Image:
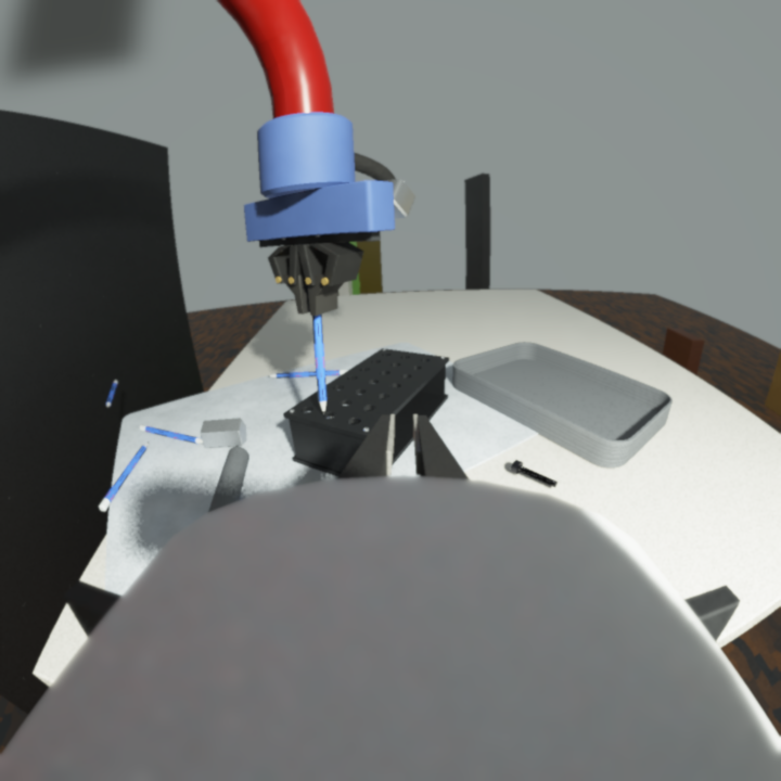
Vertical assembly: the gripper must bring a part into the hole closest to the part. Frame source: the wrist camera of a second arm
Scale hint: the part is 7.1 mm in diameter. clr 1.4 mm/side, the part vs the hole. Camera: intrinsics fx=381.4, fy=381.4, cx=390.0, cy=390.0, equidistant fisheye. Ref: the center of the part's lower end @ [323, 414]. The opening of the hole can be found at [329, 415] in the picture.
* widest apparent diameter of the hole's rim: 12 px
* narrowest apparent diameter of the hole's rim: 6 px
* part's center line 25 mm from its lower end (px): [321, 385]
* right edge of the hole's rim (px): [335, 414]
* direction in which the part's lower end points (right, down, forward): [0.00, 0.91, 0.42]
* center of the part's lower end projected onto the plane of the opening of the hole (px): [324, 417]
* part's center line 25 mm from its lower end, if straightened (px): [320, 385]
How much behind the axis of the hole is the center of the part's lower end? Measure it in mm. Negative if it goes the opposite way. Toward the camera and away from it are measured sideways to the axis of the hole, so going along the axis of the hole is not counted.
-2.4
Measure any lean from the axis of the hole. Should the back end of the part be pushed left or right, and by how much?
Left, 3°
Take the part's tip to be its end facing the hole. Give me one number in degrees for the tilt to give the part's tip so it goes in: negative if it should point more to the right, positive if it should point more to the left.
-3°
